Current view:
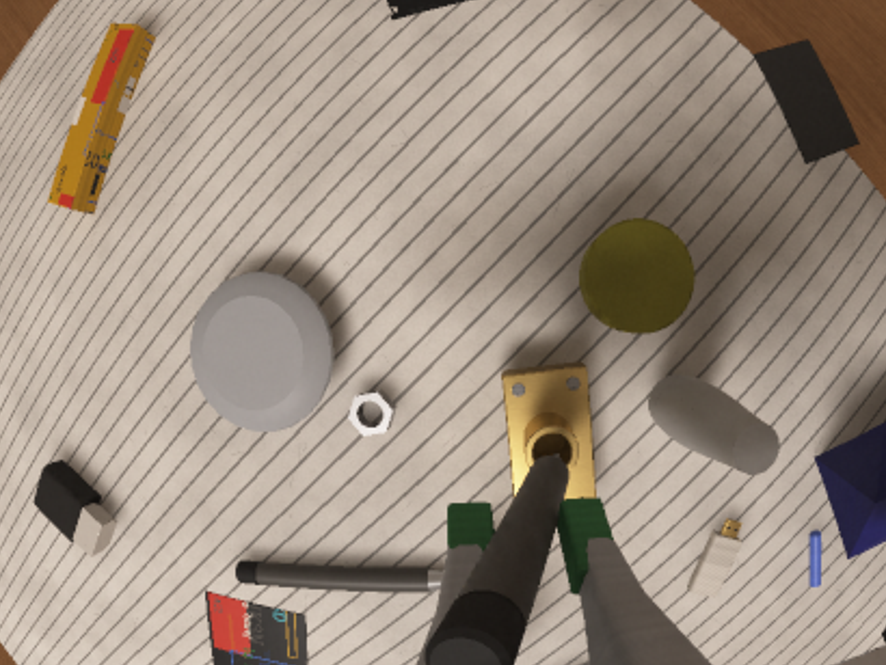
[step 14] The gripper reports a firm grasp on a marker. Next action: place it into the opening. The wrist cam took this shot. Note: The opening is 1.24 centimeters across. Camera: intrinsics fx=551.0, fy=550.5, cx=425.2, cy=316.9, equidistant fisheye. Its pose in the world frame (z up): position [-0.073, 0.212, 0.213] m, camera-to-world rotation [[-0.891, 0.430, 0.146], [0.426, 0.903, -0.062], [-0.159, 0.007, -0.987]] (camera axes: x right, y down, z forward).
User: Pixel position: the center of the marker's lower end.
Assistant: (557, 455)
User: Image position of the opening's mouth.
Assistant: (552, 452)
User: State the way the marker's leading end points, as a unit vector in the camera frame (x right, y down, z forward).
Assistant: [0.32, 0.00, 0.95]
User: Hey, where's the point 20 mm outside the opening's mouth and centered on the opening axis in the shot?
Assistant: (556, 470)
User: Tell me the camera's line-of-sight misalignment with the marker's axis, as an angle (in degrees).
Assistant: 15°
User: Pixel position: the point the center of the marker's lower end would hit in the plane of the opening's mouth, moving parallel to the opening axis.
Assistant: (556, 452)
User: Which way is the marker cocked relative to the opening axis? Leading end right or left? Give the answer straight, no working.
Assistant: Right
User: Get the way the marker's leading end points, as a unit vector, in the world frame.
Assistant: [-0.15, 0.08, -0.99]
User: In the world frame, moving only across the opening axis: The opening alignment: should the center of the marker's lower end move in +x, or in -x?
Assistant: +x
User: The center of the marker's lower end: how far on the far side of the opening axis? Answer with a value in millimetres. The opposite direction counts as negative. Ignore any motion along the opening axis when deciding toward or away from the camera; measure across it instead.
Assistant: 0.4
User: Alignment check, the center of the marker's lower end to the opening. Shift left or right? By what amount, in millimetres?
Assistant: Left, 1.2 mm
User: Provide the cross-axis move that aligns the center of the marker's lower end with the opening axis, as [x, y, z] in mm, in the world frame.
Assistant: [1.1, -0.6, 0.0]
